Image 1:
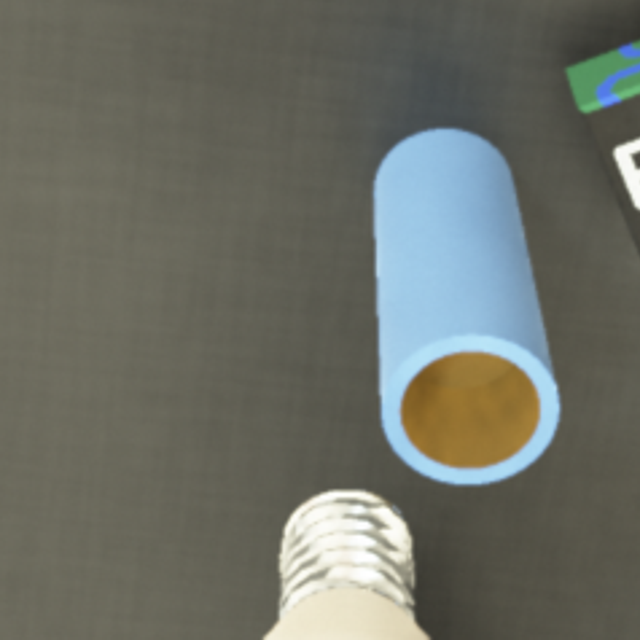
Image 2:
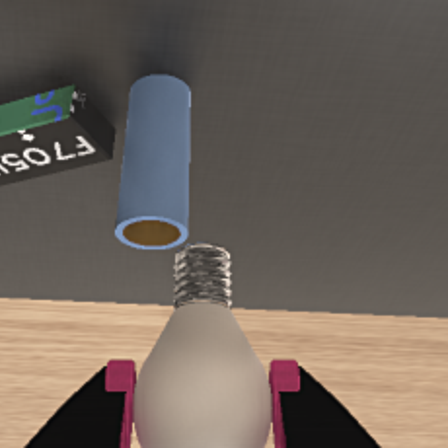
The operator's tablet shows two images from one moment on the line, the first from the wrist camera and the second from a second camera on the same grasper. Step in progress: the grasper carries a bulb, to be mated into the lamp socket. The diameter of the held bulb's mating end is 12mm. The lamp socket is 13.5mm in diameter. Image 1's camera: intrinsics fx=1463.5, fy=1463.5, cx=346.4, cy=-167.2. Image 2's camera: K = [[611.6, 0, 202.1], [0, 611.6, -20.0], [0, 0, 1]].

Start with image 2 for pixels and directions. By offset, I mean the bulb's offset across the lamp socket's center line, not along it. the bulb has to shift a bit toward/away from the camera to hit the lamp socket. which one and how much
away, 8.1 mm

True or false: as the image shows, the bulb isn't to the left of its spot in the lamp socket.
True
